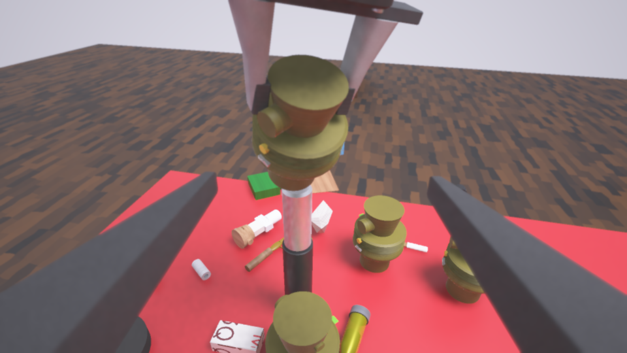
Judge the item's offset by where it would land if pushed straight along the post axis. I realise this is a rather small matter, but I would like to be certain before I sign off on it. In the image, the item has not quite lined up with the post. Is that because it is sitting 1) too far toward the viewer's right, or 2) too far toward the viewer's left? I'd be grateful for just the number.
2
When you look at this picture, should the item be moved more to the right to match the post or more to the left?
right
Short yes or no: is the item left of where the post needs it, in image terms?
Yes
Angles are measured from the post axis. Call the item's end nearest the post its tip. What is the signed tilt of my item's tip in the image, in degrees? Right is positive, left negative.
-7°
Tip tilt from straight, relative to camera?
23° away from the camera.
